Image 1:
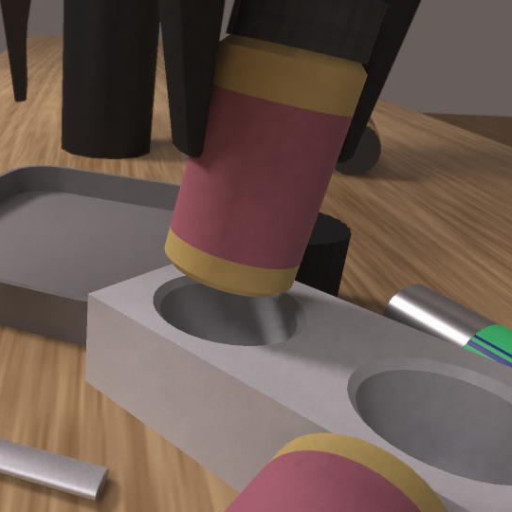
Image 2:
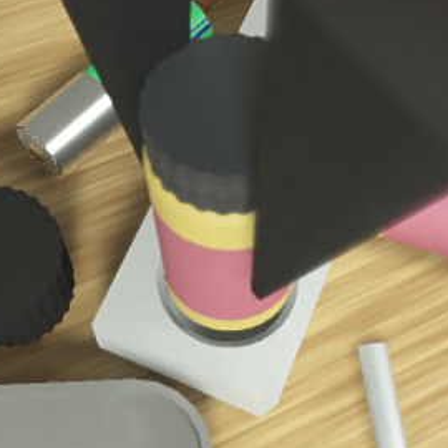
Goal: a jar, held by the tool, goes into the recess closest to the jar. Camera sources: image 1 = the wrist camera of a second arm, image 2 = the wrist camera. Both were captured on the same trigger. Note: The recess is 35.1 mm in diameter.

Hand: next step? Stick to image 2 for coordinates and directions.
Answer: Tilt the jar's top 8 deg right and 6 deg to the near side, pivoting on its bottom. Move the jar 2.1 mm to the far side. Then slide it straight in.
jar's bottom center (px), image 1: (225, 270)
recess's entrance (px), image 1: (228, 305)
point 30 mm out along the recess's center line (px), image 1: (243, 194)
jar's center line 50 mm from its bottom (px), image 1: (287, 70)
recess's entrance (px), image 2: (228, 277)
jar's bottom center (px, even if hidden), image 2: (229, 274)
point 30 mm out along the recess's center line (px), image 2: (241, 237)
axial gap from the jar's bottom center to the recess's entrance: 9.3 mm
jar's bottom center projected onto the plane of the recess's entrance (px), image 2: (225, 284)
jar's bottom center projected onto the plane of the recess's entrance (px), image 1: (221, 302)

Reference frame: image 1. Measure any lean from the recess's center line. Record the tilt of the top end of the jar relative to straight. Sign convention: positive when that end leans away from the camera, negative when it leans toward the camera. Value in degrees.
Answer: 4°
